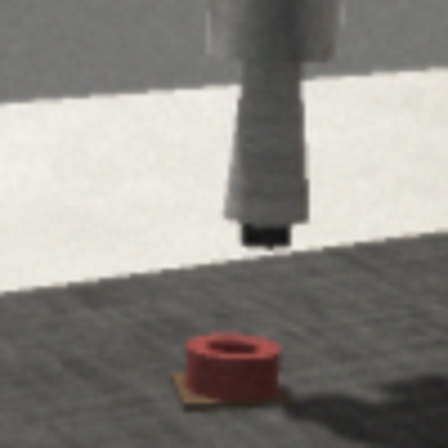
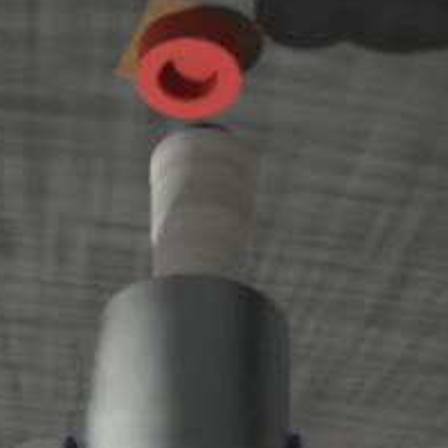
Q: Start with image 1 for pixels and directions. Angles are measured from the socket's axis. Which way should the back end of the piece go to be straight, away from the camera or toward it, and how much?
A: Toward the camera, 2 degrees.
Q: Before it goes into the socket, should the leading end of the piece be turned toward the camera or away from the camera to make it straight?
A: away
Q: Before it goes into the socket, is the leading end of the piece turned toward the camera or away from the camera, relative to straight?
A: toward
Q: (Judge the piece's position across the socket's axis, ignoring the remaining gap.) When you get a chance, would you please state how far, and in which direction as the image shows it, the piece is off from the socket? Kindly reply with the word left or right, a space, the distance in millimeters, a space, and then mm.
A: right 5.3 mm
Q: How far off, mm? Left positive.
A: -5.3 mm
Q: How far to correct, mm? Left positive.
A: 5.3 mm
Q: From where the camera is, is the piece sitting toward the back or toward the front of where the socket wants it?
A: front
